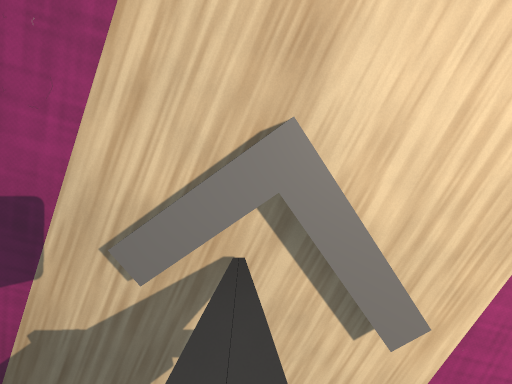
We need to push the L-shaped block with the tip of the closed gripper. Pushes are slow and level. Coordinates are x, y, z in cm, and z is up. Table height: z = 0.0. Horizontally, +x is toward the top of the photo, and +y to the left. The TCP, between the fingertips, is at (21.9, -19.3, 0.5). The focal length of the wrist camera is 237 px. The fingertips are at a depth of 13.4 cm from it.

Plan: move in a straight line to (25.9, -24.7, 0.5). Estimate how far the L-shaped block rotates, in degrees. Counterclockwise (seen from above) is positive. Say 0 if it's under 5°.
0
